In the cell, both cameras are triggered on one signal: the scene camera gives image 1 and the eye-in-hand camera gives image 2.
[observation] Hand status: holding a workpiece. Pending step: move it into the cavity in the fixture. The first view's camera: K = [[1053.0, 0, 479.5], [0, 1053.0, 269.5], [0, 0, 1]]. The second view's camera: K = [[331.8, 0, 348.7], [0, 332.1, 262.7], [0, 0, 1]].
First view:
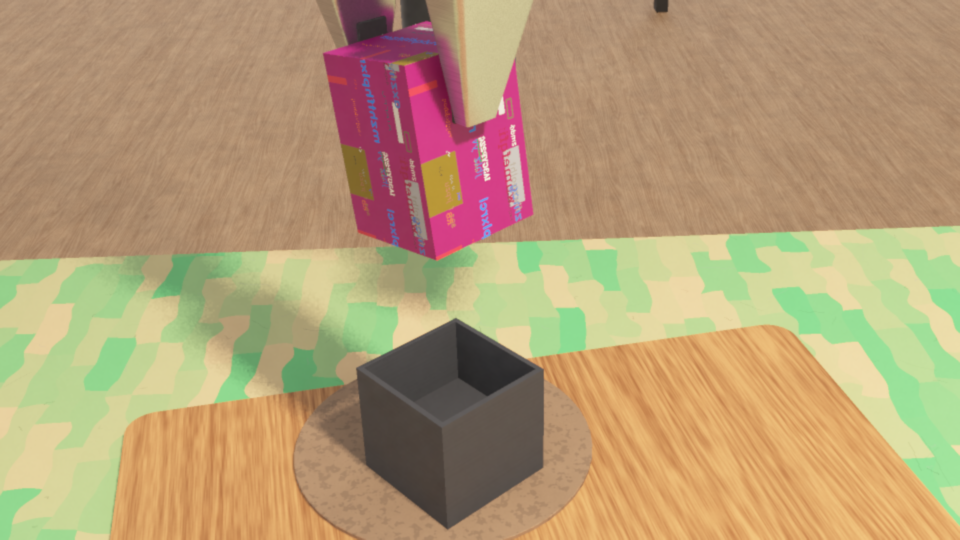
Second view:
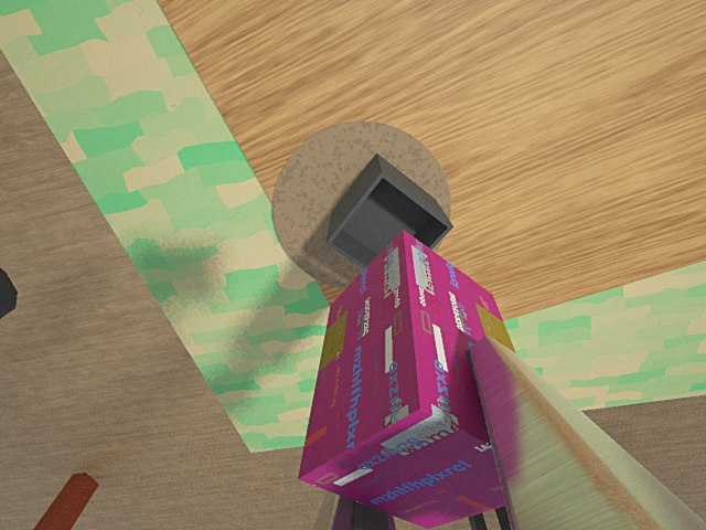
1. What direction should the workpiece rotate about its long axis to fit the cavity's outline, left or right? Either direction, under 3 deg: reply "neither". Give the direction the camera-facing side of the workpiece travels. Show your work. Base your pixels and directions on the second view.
Across its leading end, its midline runs from (373, 328) to (450, 263)
Matched to the cavity, that would run from (373, 328) to (450, 263)
So it's rolled about 0°
Final answer: neither
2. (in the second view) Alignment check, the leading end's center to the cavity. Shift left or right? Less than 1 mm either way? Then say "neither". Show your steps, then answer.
Leading end at (408, 298), cavity at (388, 235)
Gap along the axis ≈ 65.1 mm
Pushed straight in, it lands at (392, 232)
Its miss has a component of 4.1 px right
Scale that way ≈ 1.76 px/mm
Offset = 4.1 / 1.76 = 2.3 mm
Final answer: left
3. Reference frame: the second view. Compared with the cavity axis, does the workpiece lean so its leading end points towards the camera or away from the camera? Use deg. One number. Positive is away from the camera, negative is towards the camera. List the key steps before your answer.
If it were straight, the workpiece would be seen about 36° from end-on
It's seen about 42° from end-on
Its back end leans 42 - 36 = 6° away from the camera, so its leading end points towards the camera
Final answer: -6
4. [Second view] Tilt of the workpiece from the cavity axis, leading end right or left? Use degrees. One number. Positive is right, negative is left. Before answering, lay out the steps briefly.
Leading end at (408, 298)
50 mm back along its center line: (419, 418)
If it were straight, that would be at (434, 405)
The difference has a component of 17.9 px left
At about 3.66 px/mm, that's 17.9 / 3.66 = 4.9 mm
Its back end leans asin(4.9 / 50) = 6° that way, so its leading end points right
Final answer: 6
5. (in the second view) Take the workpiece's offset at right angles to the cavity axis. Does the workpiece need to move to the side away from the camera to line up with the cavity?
Yes
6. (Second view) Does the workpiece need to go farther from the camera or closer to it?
Farther from the camera, by 1.0 mm.
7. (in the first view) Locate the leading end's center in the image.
(444, 223)
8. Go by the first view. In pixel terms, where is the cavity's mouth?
(449, 368)
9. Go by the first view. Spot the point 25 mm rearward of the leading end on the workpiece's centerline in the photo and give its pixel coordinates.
(434, 158)
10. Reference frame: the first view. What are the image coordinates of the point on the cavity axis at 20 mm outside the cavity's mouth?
(447, 325)
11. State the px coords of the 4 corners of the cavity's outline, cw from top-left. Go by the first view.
(364, 367), (455, 321), (535, 368), (442, 422)
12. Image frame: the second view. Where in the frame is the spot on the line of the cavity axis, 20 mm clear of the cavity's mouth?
(392, 251)
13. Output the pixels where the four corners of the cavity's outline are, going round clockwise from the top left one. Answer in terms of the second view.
(382, 177), (448, 227), (393, 284), (331, 243)
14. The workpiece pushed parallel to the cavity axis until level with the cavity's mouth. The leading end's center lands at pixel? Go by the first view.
(452, 371)
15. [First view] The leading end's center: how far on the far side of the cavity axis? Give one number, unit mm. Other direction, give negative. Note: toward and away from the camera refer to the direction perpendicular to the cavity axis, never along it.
-2.3
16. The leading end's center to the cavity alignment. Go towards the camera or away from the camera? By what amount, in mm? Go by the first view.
2.3 mm away
